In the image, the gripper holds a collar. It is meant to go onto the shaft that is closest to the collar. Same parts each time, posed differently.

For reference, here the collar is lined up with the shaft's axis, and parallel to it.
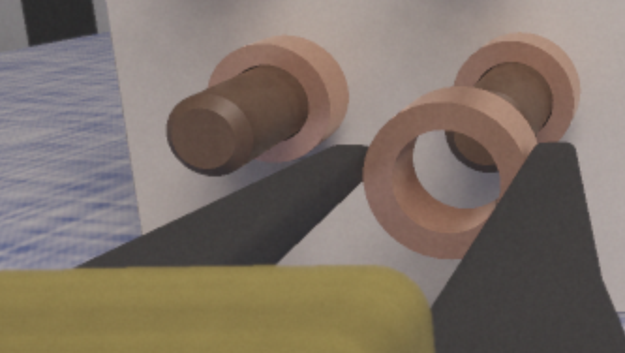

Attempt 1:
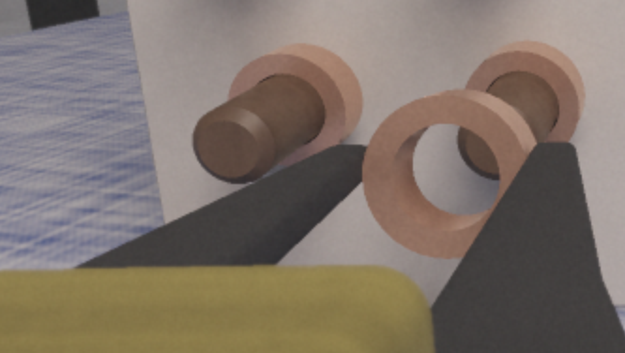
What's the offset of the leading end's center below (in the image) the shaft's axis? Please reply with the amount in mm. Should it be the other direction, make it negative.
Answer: -4

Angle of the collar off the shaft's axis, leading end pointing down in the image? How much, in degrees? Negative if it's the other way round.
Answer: 9.7
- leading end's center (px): [463, 165]

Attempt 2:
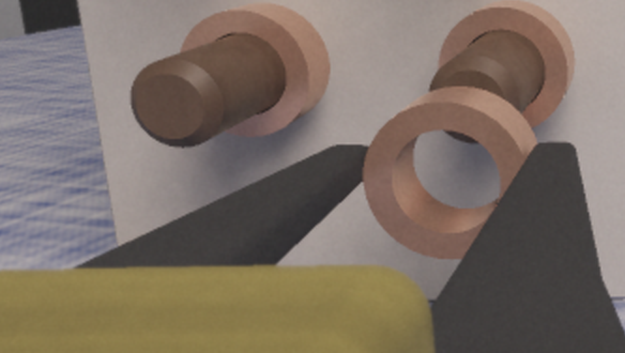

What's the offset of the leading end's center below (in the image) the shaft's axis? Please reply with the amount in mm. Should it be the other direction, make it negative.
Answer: 8

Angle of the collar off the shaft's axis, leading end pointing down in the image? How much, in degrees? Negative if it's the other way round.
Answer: 0.0
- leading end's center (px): [464, 160]
